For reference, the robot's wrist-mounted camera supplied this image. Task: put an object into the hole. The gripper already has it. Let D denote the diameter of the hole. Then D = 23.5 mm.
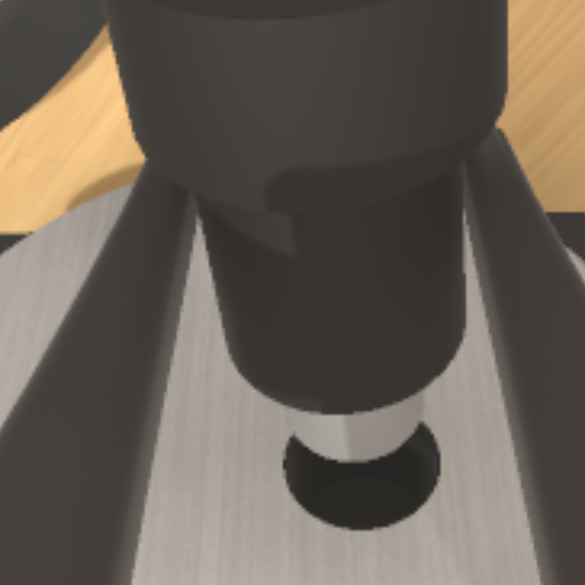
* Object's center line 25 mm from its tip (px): [342, 295]
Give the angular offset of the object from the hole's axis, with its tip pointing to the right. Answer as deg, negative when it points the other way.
+3
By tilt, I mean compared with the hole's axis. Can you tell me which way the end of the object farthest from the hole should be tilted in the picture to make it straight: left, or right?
Right
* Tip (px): [355, 406]
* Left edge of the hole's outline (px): [287, 462]
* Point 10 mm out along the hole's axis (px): [360, 420]
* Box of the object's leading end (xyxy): [290, 355, 421, 461]
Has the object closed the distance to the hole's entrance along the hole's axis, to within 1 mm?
No
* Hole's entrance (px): [362, 460]
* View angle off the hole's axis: 36°
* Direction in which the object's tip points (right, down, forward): [0.08, 0.79, 0.61]
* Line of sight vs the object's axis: 39°
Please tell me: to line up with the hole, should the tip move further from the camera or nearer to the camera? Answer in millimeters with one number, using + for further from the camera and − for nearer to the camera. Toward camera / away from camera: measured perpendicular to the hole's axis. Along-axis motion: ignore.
-5.0
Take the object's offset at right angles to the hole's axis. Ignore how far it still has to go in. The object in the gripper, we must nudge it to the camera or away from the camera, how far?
To the camera, 5.0 mm.
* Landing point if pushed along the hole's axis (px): [356, 434]
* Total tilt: 3°
